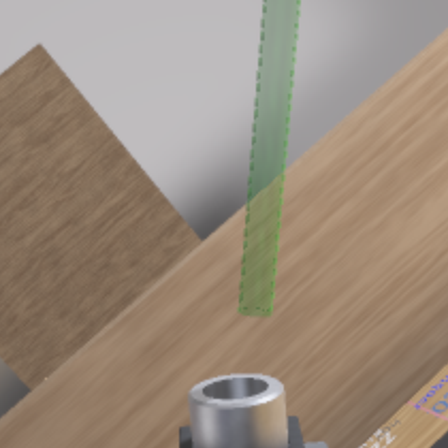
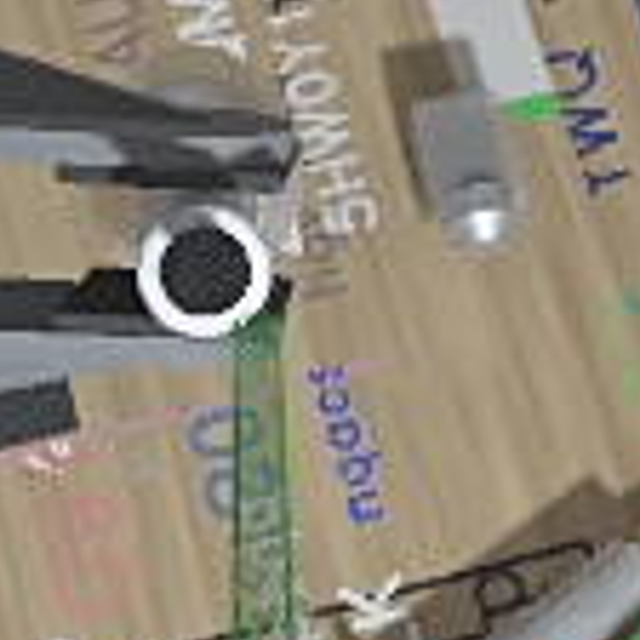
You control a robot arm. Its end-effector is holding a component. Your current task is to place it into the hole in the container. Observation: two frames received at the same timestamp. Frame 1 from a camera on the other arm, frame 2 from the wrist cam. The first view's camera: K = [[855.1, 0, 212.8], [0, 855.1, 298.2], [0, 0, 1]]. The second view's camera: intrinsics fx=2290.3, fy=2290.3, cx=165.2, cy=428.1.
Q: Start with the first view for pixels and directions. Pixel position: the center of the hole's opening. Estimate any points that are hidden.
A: (235, 388)
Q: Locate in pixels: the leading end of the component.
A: (255, 312)
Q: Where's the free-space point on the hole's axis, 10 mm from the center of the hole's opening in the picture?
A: (227, 310)
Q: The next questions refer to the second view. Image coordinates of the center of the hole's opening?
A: (204, 272)
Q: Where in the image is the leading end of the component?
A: (256, 332)
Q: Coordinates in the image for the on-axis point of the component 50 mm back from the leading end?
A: (263, 622)
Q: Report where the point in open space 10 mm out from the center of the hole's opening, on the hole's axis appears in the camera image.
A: (207, 295)
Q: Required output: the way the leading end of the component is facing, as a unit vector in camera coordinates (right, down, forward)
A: [0.03, -0.42, 0.91]
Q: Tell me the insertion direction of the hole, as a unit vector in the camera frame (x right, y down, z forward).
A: [0.00, -0.26, 0.96]
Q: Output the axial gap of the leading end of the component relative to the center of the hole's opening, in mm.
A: 8.4 mm
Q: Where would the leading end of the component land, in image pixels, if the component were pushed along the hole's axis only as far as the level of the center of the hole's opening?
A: (252, 311)
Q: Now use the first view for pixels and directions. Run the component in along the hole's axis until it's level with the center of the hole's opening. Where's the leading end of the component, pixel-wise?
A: (260, 374)
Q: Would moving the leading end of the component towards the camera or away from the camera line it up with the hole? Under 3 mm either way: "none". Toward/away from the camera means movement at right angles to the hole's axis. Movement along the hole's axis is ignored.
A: towards
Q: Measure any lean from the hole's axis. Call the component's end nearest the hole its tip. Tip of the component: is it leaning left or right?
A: Left.
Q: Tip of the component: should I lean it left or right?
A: Right.
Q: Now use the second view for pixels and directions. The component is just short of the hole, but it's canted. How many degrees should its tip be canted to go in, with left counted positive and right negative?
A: +2°
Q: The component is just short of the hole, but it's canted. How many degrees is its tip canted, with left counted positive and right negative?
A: -2°
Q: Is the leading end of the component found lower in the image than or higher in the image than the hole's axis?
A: lower
